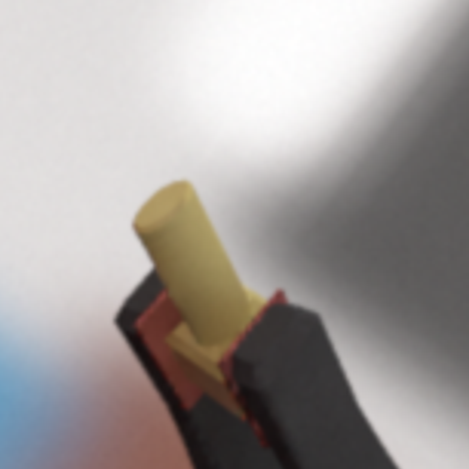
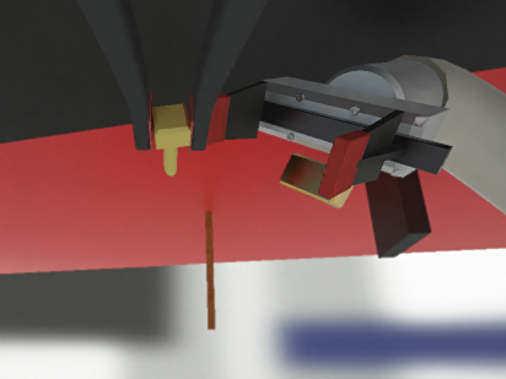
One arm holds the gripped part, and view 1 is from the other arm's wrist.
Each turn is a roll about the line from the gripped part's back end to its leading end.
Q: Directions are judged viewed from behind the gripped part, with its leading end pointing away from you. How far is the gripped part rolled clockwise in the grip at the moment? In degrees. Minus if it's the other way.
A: -9
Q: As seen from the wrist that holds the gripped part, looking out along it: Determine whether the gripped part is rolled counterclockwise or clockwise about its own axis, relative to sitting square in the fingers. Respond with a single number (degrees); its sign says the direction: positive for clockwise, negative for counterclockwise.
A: -9
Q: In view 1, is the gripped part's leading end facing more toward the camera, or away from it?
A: Toward
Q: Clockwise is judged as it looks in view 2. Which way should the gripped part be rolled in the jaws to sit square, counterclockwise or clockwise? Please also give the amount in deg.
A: Clockwise, 9 degrees
